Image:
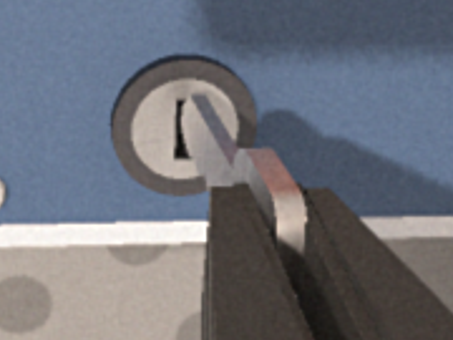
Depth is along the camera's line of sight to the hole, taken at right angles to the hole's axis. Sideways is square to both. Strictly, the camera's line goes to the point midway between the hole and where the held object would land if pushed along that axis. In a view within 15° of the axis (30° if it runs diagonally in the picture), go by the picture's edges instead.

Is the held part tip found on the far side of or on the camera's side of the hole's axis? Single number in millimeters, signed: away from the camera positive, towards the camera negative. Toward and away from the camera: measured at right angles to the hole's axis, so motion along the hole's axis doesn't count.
-2.7
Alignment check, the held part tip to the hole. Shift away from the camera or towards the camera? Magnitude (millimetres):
away, 2.7 mm
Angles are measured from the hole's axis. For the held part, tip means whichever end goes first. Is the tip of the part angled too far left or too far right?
Too far left
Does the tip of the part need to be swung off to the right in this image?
Yes.
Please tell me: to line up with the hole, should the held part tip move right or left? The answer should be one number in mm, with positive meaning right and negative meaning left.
-1.3
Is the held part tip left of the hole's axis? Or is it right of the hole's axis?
right
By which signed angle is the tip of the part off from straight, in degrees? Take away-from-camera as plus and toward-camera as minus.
-5°
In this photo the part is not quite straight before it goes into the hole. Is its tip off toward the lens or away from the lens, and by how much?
Toward the lens, 5°
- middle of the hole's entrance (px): (184,129)
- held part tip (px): (189,115)
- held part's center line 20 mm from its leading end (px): (226,181)
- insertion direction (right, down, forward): [-0.02, -0.41, 0.91]
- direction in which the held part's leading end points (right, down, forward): [-0.10, -0.46, 0.88]
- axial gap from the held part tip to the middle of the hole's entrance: 2.7 mm
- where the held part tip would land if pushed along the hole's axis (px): (186,108)
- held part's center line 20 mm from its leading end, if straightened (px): (213,173)
